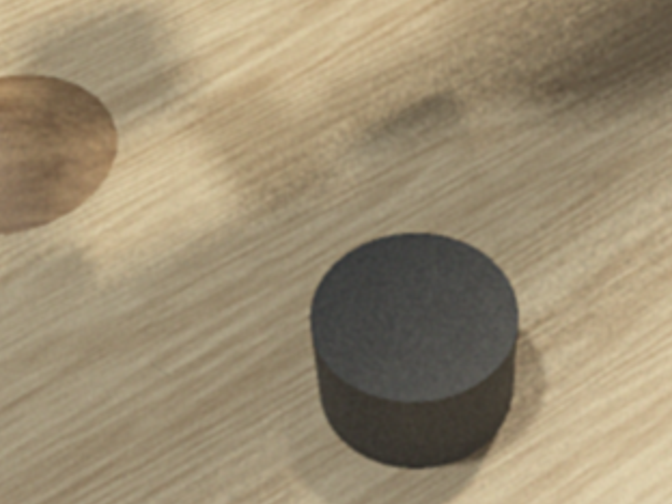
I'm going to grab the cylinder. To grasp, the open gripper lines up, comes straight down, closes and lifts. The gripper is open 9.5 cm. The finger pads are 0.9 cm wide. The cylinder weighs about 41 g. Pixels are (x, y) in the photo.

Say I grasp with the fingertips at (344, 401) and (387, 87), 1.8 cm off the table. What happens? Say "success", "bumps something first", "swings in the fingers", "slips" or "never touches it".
bumps something first
